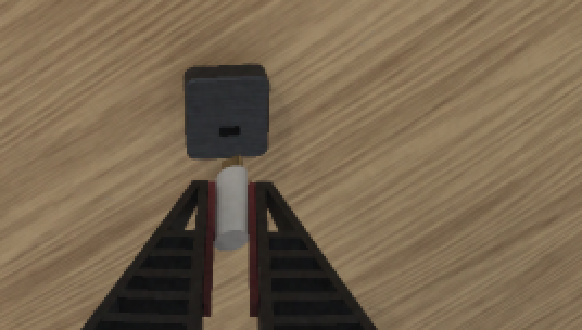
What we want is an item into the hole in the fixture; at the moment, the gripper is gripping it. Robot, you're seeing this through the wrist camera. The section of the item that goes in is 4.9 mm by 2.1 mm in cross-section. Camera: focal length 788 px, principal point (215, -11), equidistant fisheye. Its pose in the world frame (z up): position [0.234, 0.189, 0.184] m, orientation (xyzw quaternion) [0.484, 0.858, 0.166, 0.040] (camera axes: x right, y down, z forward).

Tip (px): (232, 161)
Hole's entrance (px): (229, 132)
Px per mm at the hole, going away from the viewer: 3.4
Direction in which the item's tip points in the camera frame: [0.02, -0.40, 0.92]
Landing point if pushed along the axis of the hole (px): (223, 120)
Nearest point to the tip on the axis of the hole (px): (238, 173)
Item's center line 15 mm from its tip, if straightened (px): (239, 197)
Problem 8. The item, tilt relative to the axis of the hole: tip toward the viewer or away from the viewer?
Toward
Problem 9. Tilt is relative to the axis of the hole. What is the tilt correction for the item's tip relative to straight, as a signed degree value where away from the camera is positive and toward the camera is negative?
+3.3°
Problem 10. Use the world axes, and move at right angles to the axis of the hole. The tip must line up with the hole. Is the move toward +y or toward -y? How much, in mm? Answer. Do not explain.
+y, 3.2 mm
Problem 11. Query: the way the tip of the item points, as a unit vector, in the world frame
[-0.13, 0.05, -0.99]
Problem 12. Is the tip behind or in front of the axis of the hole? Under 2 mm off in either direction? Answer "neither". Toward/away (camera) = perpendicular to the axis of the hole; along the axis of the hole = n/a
In front
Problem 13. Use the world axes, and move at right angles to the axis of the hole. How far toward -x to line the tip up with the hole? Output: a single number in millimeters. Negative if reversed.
-2.0
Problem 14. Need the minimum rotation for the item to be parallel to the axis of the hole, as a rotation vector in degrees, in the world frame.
[-3, -7, 0]
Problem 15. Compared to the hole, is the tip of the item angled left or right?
Right.
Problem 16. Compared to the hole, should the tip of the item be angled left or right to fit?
Left.
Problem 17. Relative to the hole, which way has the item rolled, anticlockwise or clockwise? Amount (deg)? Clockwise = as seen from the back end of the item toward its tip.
Can't tell exactly from this view: probably between 16.0 deg anticlockwise and 47.0 deg anticlockwise. A closer look or another angle would help.
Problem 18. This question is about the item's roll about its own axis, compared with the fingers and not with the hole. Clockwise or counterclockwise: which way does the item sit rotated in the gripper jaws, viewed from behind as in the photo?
Counterclockwise
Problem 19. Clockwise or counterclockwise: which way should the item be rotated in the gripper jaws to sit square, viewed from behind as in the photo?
Clockwise
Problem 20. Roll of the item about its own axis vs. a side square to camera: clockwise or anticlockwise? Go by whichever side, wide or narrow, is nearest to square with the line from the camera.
Anticlockwise
